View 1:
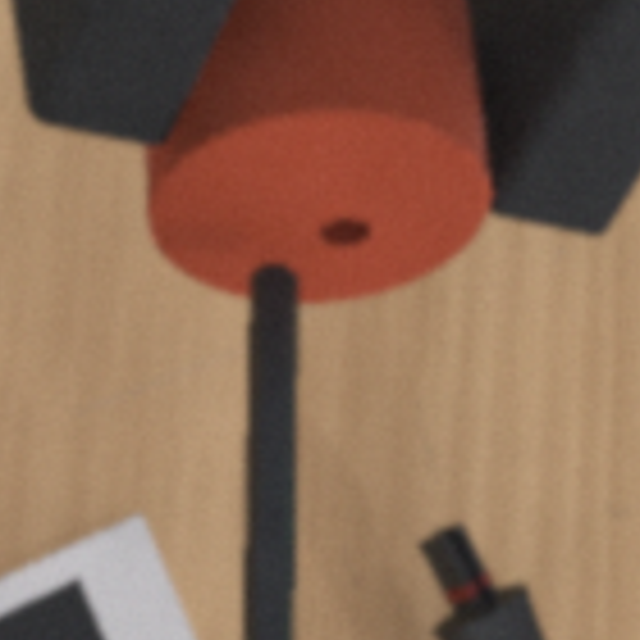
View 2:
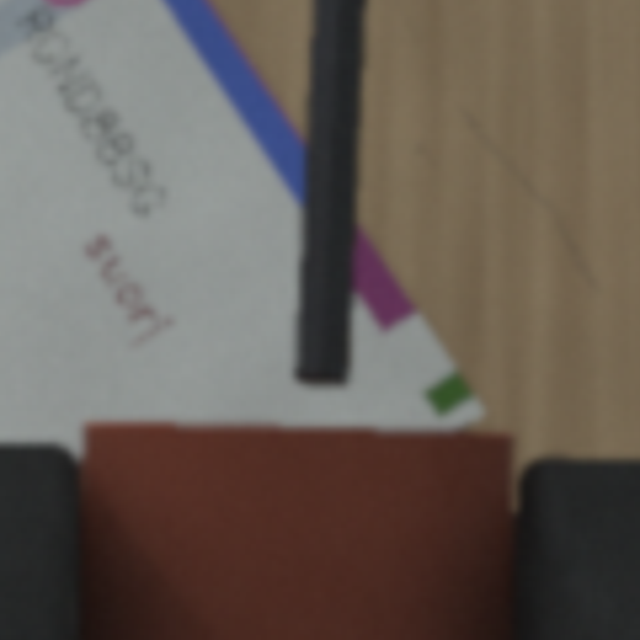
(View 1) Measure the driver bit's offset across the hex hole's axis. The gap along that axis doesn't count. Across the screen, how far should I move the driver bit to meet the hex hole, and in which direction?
5.2 mm to the right
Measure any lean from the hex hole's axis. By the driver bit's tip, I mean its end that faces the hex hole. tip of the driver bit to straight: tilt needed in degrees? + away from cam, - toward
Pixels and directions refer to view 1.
+4°
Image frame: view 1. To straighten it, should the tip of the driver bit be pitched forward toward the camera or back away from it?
The tip should be pitched back away from the camera.
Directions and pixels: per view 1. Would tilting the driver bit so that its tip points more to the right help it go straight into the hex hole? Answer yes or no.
no
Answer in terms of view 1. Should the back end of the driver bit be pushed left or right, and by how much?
Right, 4°
